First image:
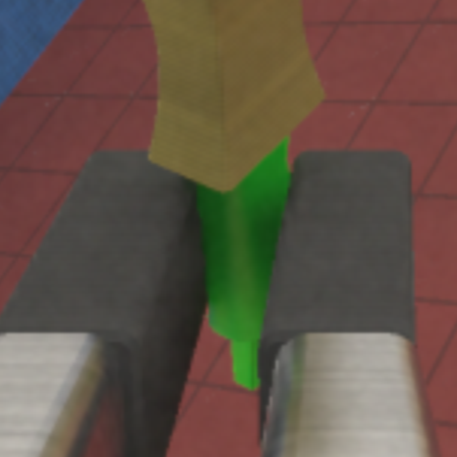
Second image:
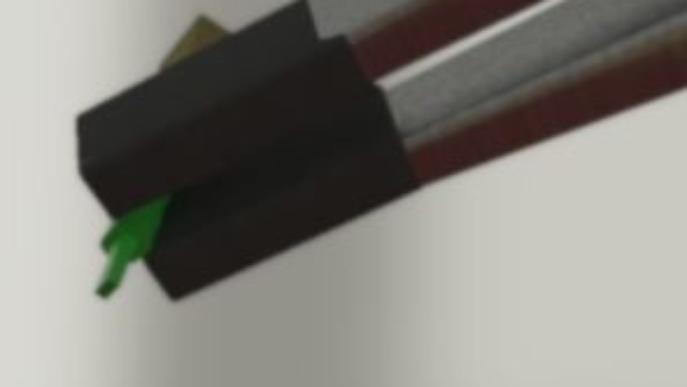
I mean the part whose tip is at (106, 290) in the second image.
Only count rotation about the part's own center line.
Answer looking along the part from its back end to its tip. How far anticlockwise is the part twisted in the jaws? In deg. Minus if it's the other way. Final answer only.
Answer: -31.6

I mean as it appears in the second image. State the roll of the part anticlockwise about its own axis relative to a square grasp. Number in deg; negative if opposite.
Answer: 31.6

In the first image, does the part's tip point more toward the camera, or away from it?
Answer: away

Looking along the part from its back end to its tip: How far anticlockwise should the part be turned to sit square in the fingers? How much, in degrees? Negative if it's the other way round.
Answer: 31.6
